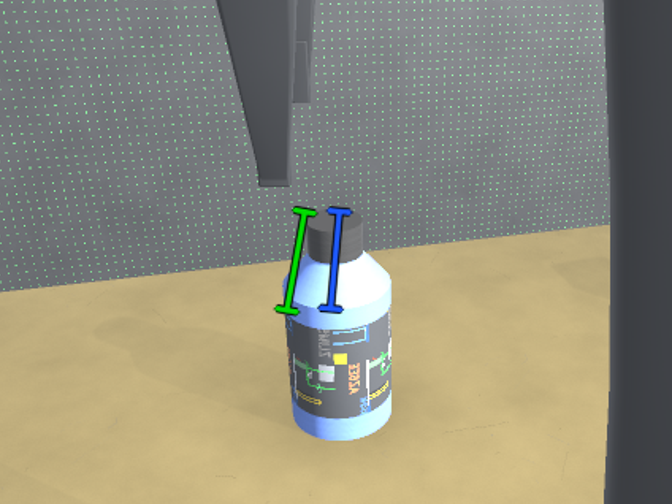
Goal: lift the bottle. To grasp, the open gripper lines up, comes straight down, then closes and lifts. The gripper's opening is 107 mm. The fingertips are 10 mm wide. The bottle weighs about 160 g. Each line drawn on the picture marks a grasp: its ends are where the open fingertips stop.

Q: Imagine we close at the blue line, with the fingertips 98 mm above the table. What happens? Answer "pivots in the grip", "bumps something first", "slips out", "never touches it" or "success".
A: success
